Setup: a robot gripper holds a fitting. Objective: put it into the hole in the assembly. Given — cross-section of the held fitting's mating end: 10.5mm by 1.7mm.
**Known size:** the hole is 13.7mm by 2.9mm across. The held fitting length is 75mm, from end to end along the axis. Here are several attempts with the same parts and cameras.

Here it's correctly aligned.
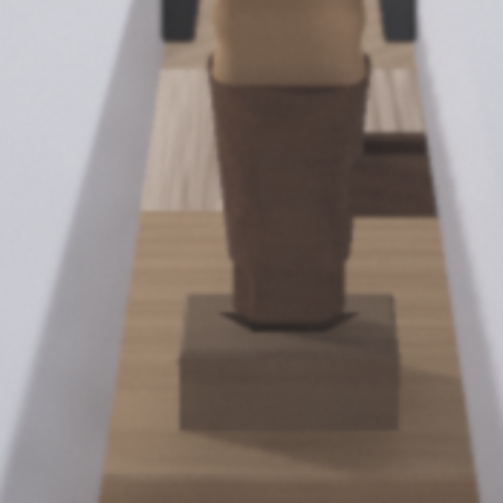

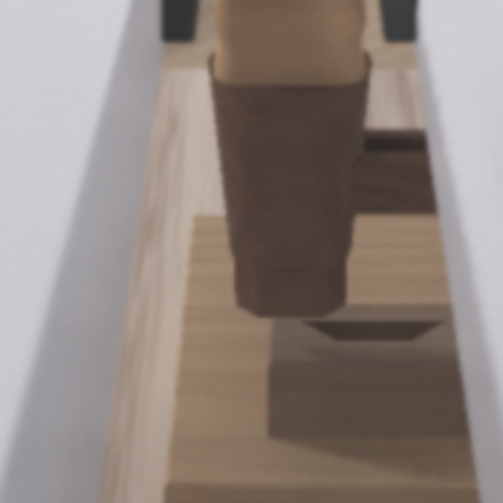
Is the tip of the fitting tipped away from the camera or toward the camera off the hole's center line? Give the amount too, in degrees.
0°
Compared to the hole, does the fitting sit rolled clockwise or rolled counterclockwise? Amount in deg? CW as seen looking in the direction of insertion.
0°
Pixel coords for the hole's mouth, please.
[373, 331]
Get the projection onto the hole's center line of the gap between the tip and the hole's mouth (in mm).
2.9 mm

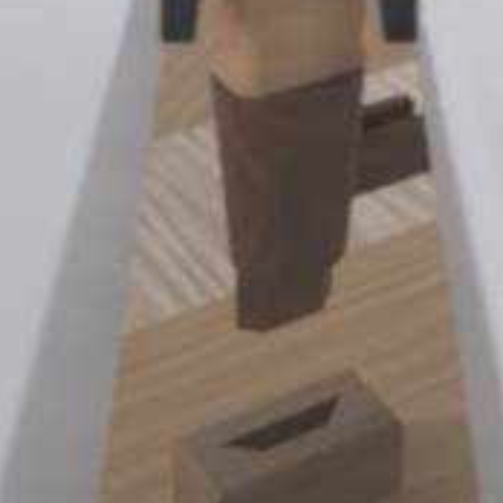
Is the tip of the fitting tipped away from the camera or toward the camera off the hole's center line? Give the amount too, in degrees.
0°
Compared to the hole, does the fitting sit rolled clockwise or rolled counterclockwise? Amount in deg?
0°
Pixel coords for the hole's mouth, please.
[288, 428]
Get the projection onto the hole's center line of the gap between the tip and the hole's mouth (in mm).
11.9 mm

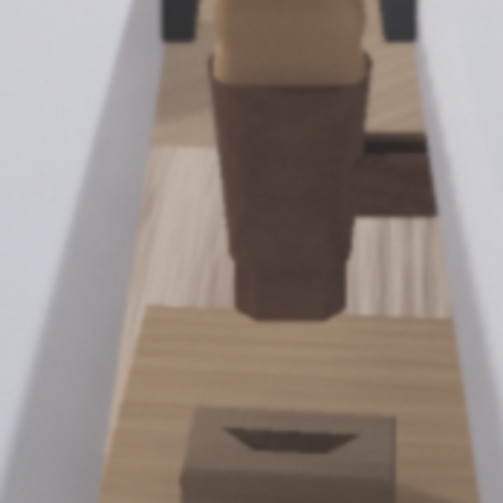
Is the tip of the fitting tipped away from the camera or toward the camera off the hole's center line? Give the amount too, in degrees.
0°
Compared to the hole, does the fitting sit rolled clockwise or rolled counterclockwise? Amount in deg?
counterclockwise, 4°
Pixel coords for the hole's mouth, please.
[290, 441]
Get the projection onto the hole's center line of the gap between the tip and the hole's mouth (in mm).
13.8 mm

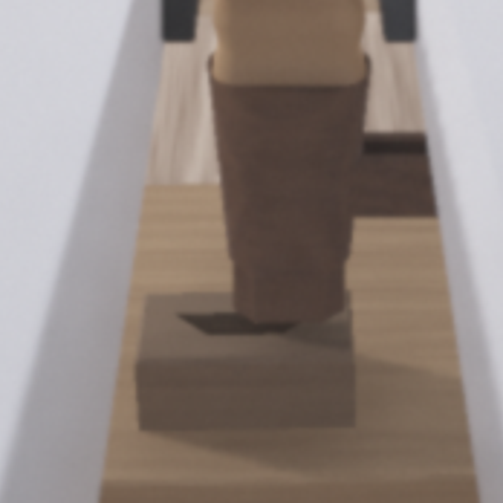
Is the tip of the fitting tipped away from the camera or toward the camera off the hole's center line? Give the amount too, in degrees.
toward, 6°
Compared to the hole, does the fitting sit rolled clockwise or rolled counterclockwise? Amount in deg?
0°
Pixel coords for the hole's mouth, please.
[245, 323]
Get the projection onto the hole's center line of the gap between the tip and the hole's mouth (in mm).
0.9 mm

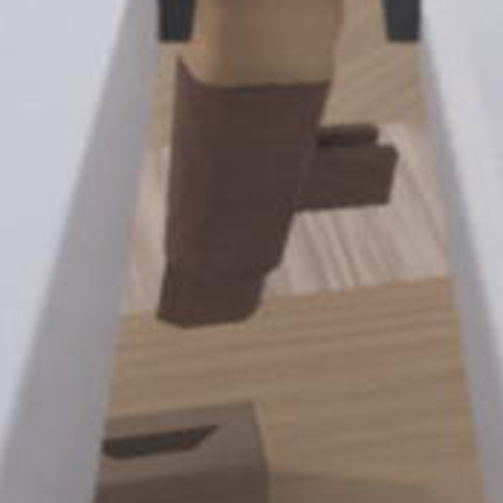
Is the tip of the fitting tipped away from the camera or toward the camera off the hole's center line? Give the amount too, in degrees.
toward, 1°
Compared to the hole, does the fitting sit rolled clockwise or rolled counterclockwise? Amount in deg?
counterclockwise, 13°
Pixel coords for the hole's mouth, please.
[153, 444]
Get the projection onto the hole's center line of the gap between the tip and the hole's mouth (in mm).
12.2 mm

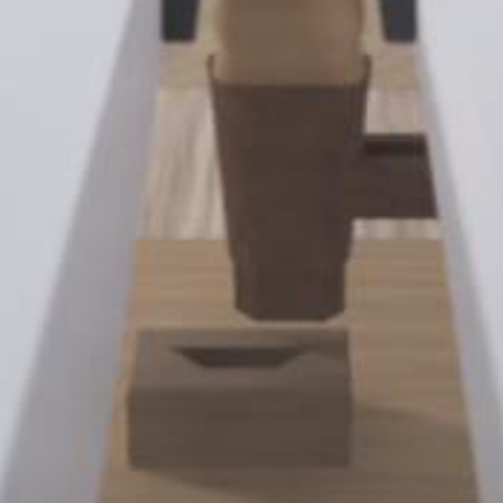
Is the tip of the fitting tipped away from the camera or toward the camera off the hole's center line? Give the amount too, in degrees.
0°
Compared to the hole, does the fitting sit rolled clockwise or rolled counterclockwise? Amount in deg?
clockwise, 2°
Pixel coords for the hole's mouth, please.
[240, 357]
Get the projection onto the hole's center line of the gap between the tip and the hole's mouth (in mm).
1.9 mm

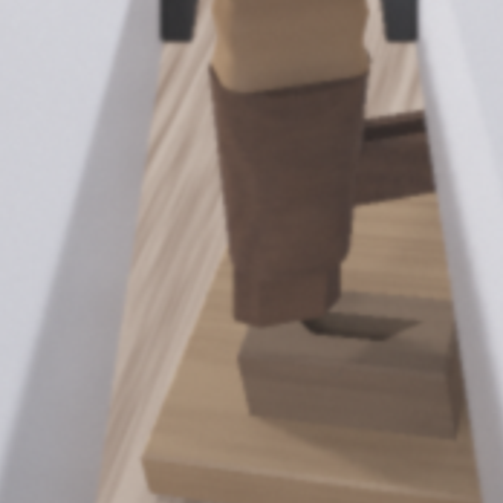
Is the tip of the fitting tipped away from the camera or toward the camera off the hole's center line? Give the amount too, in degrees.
toward, 9°
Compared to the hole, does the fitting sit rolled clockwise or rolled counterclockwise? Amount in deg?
counterclockwise, 33°
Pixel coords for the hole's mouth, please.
[350, 325]
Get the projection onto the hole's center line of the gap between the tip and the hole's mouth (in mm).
3.0 mm
